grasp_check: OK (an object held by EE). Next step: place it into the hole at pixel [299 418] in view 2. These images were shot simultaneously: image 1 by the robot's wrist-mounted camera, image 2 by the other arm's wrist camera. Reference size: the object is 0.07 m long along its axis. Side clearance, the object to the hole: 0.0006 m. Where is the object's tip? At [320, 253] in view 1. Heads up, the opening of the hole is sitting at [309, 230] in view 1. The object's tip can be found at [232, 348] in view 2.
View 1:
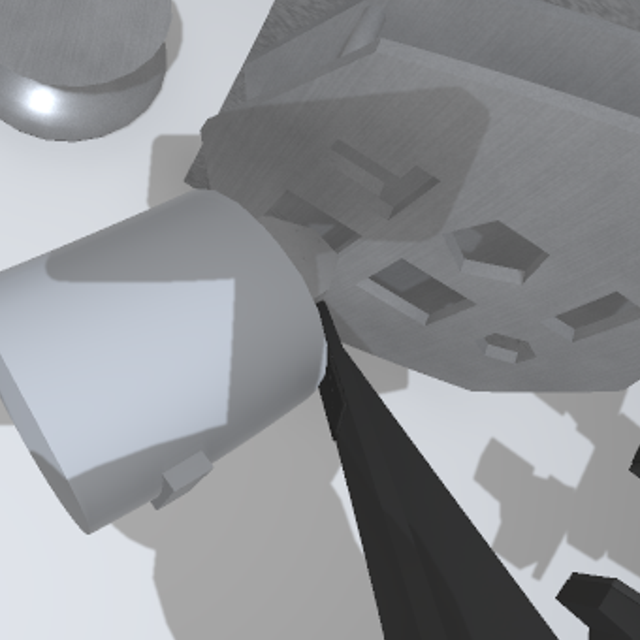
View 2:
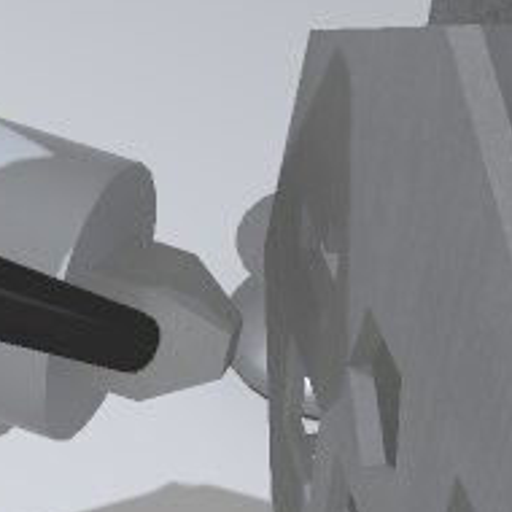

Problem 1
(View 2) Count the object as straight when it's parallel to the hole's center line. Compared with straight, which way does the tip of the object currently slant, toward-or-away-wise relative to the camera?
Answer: Toward the camera
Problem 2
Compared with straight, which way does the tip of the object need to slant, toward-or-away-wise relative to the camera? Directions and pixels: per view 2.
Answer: Away from the camera
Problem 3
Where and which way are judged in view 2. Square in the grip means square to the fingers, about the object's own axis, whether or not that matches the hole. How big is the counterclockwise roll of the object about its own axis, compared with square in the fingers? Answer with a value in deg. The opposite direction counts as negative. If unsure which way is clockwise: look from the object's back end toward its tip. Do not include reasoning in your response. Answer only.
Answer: -14
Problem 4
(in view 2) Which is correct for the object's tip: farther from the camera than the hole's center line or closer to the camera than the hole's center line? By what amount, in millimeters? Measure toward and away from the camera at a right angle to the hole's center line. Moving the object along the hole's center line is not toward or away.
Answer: closer, 12.7 mm
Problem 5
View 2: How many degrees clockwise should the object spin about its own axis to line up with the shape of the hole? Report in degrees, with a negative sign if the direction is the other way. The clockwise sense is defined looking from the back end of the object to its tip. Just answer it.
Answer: 13
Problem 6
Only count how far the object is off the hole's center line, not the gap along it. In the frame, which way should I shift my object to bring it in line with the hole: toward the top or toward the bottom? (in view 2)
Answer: bottom
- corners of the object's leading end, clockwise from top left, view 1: [314, 228], [339, 256], [325, 276], [302, 250]
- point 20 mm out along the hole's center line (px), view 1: [275, 296]
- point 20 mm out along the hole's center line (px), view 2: [193, 428]
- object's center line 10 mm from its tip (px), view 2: [177, 329]
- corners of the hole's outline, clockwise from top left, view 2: [291, 337], [318, 413], [307, 497], [283, 421]
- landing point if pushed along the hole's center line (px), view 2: [309, 341]
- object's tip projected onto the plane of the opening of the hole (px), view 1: [342, 205]
